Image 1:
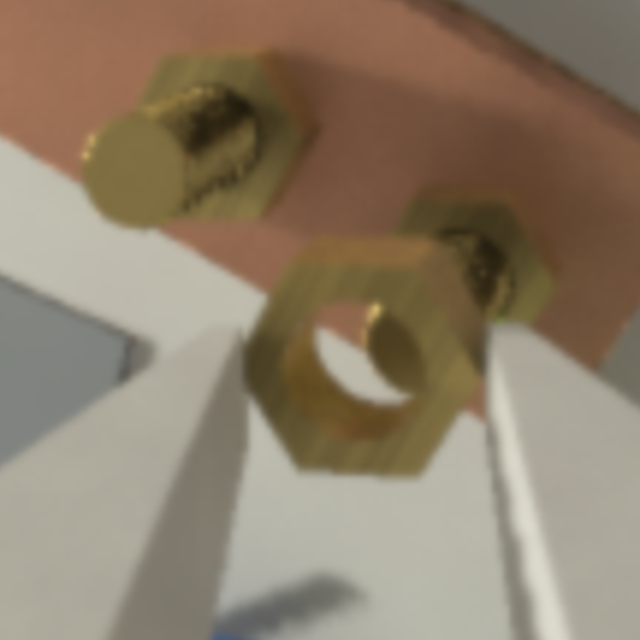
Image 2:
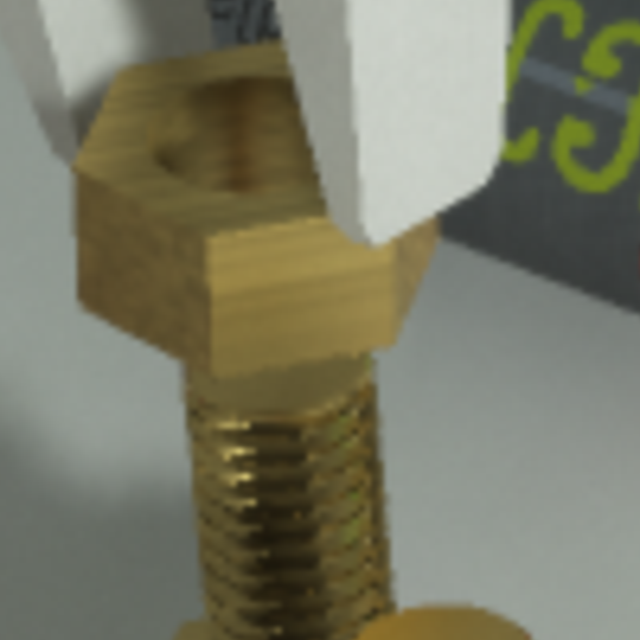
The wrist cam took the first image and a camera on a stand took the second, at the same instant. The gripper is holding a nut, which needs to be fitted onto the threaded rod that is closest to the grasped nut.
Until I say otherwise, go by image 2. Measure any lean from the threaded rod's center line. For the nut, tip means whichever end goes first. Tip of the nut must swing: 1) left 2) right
2

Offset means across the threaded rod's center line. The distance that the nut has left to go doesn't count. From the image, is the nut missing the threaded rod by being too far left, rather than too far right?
Yes

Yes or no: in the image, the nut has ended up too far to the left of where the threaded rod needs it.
Yes

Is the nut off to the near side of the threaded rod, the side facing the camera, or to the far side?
near
